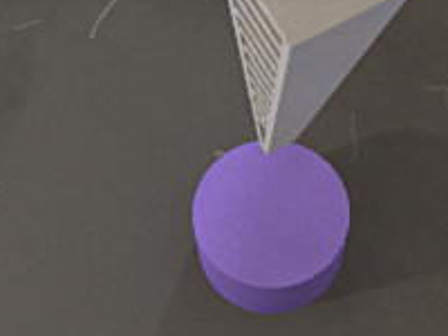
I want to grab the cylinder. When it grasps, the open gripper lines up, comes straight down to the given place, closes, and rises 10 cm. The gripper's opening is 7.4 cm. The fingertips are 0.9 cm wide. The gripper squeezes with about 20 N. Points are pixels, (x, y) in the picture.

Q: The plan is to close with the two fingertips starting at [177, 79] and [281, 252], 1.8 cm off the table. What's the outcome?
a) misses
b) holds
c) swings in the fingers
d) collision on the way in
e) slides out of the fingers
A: d
